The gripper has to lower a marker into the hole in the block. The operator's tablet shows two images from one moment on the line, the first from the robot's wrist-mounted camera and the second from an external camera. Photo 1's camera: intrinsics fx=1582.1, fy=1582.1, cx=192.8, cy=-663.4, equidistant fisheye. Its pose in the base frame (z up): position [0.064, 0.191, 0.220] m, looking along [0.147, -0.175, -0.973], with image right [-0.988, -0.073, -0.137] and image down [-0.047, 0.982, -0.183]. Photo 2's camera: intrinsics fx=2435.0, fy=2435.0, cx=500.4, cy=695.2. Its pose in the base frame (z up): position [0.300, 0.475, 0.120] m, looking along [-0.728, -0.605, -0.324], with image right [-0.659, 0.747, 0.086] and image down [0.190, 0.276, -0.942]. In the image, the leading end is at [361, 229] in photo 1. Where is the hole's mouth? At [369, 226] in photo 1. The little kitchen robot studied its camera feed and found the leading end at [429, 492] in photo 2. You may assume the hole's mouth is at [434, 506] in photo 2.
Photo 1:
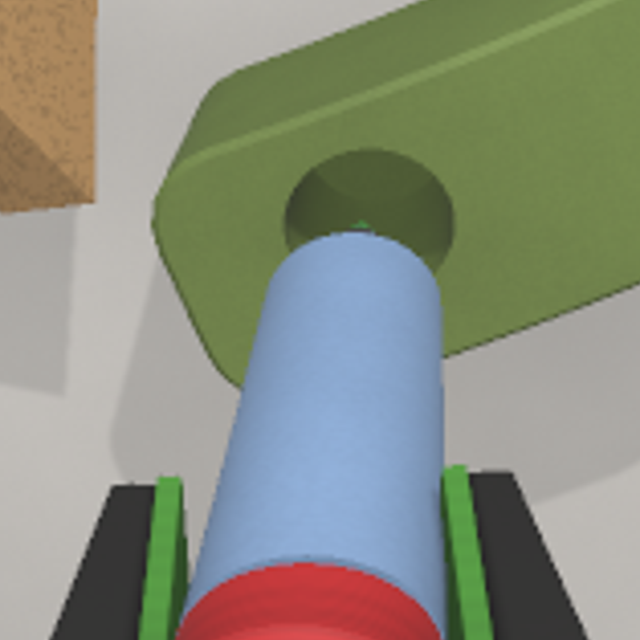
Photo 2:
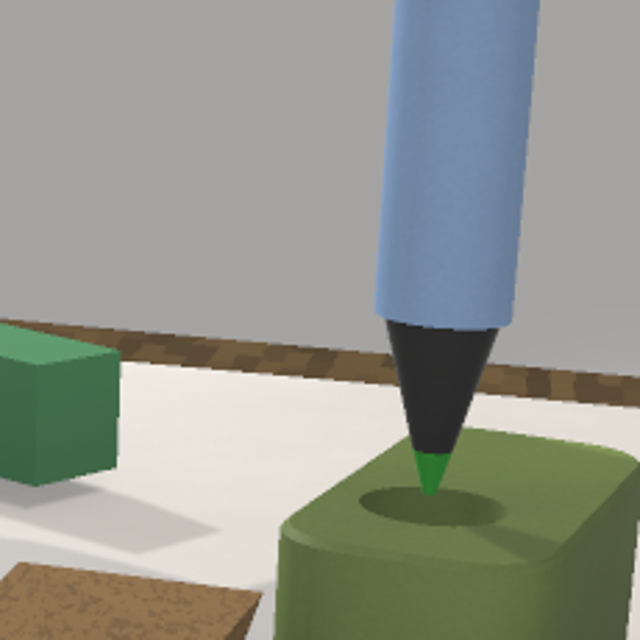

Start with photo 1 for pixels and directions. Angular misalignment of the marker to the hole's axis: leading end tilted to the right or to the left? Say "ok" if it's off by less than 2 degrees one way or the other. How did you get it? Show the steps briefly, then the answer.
Leading end at [361, 229]
50 mm back along its center line: [339, 424]
If it were straight, that would be at [339, 425]
The difference has a component of 0.2 px to the left
At about 11.43 px/mm, that's 0.2 / 11.43 = 0.0 mm
Its back end leans asin(0.0 / 50) = 0° that way
Final answer: ok
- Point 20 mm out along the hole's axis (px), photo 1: [363, 291]
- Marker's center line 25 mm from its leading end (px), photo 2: [443, 307]
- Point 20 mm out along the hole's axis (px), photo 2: [445, 359]
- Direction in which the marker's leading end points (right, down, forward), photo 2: [-0.08, 0.94, 0.32]
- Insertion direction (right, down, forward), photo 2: [-0.09, 0.94, 0.32]
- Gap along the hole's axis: 1.9 mm
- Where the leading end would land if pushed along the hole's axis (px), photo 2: [428, 506]
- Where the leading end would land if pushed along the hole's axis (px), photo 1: [361, 224]

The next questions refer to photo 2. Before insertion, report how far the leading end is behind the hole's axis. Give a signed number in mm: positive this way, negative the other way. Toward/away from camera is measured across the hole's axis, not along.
-0.5

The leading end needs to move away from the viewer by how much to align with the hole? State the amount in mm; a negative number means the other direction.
0.5
